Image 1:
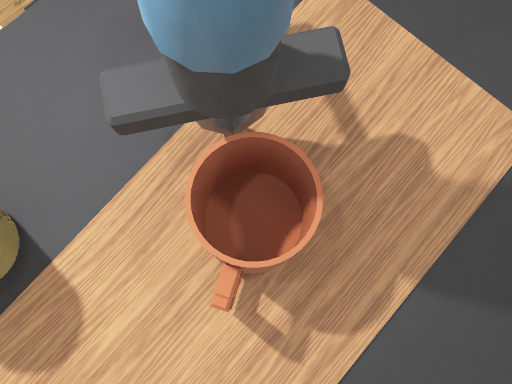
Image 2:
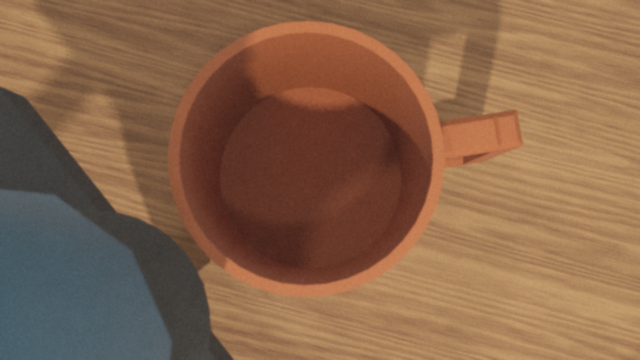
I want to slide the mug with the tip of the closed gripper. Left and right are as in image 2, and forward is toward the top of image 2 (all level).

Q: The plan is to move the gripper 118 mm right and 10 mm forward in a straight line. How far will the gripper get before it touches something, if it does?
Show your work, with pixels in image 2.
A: Path of the gripper's tip: (176, 290) to (465, 264)
Height above the table: 14 mm to 14 mm
After 18 mm, the body of the gripper hits the mug at (215, 262).
Answer: About 18 mm
